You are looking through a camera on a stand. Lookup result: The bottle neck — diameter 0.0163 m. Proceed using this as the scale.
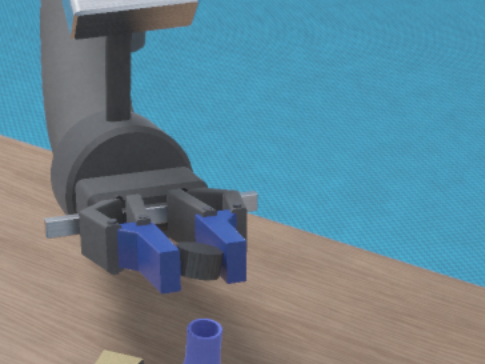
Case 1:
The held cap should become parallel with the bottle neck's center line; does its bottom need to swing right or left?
Right
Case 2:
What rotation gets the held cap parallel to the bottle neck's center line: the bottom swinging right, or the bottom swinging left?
Right
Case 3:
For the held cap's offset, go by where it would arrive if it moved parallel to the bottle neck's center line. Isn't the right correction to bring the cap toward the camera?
No
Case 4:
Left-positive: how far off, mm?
5.7 mm
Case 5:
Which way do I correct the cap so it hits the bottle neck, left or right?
right
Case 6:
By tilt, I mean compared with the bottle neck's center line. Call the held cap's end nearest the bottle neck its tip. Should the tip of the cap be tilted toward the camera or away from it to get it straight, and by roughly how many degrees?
Away from the camera, 20°
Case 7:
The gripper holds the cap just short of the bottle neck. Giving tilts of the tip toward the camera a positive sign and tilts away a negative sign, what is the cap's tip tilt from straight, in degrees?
+20°
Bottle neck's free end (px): [204, 328]
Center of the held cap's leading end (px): [195, 273]
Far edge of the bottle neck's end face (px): [205, 318]
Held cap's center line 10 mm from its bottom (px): [199, 251]
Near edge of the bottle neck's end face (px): [204, 339]
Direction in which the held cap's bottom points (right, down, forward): [-0.15, 0.95, 0.27]
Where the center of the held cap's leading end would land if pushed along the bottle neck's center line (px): [192, 330]
